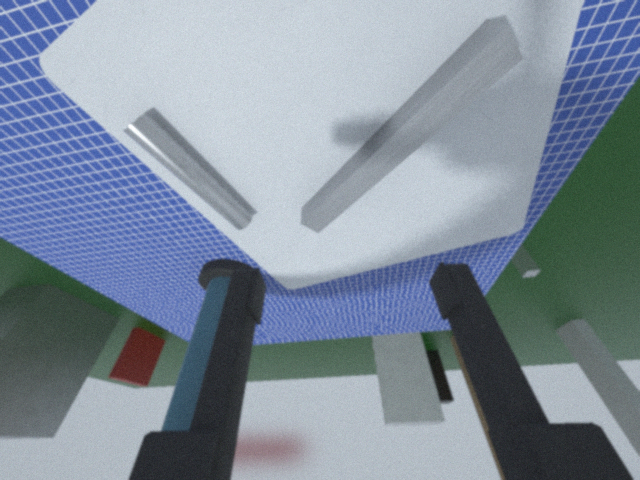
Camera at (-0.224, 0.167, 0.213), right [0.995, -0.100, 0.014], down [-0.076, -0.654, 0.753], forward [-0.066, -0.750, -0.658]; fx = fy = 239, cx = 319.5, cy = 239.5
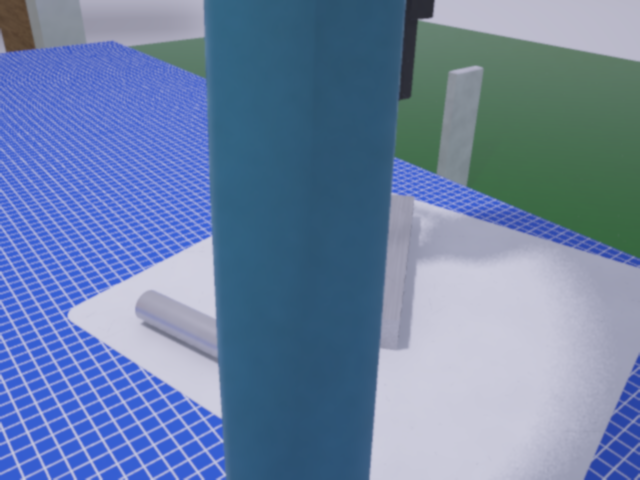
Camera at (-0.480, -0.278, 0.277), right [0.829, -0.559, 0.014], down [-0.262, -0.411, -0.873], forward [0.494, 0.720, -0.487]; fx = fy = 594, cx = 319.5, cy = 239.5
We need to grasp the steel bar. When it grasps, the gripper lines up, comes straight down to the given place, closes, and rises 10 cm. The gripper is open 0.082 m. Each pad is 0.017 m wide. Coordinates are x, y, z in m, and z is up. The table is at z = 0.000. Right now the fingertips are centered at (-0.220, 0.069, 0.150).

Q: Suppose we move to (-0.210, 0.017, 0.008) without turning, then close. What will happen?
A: It swings in the fingers, since they grip too far from its center of mass.

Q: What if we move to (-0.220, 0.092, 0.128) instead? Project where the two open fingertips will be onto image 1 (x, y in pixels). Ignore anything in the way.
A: (256, 211) and (430, 205)

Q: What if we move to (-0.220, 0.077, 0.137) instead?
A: (262, 246) and (429, 240)

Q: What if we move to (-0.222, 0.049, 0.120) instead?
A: (274, 253) and (406, 249)

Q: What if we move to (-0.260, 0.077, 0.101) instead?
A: (204, 204) and (340, 199)

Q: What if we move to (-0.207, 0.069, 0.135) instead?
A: (291, 251) and (450, 246)

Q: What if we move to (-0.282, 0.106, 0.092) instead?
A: (147, 157) and (298, 151)

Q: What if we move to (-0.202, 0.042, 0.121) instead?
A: (308, 258) and (437, 254)

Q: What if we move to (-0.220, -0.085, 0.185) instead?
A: (306, 406) and (401, 404)
